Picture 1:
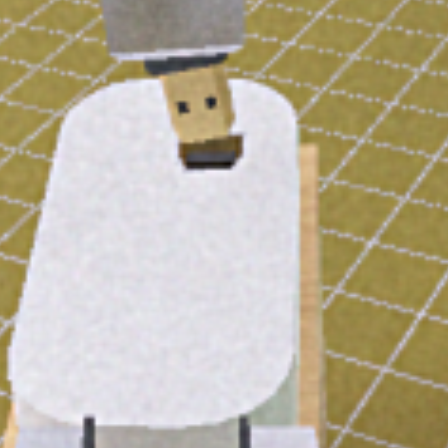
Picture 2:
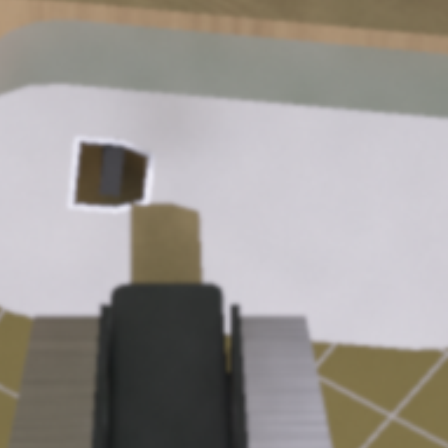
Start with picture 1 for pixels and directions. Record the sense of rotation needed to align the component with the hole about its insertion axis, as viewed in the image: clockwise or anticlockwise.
clockwise

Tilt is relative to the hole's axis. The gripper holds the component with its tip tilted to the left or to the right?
The tip is tilted to the right.

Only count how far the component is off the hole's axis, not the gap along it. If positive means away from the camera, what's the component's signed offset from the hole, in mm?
-6 mm

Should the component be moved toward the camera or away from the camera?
away from the camera

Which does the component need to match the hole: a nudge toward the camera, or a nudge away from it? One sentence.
It needs a nudge away from the camera.
